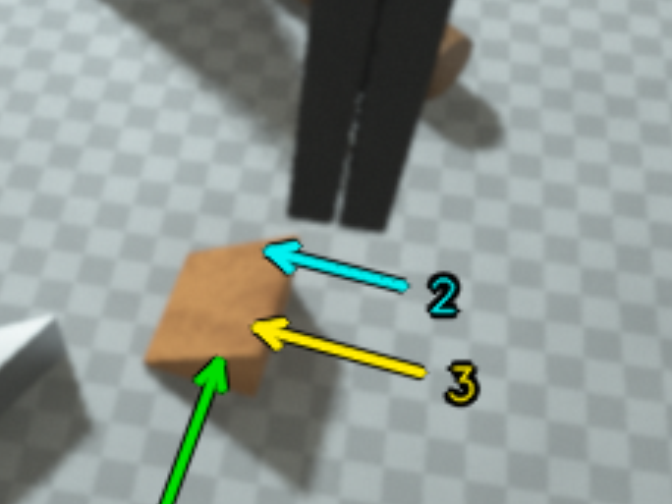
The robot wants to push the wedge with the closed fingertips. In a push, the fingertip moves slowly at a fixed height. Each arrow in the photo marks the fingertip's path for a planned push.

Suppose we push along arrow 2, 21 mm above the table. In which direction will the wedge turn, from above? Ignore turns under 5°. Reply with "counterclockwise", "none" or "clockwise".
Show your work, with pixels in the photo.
The push goes from (402, 285) to (269, 251).
In the photo, it goes mostly left.
The center of mass is at (235, 313). Projected to the push's height, it's at (235, 294).
The push's line passes above the center of mass.
Pushing left, above the center of mass, turns it counterclockwise.
Answer: counterclockwise
